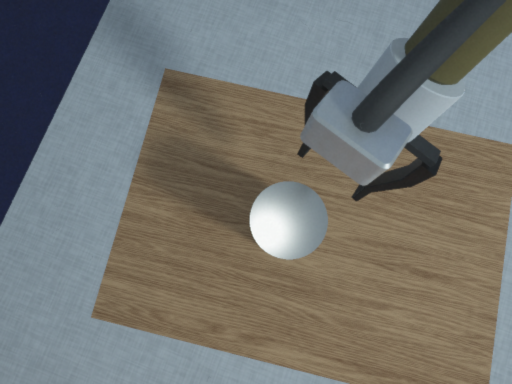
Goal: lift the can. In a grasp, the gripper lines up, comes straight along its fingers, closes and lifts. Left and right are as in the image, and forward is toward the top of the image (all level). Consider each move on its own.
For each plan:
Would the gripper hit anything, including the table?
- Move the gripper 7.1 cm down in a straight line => No
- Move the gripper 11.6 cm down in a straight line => Yes
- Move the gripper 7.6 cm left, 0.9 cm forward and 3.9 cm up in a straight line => No
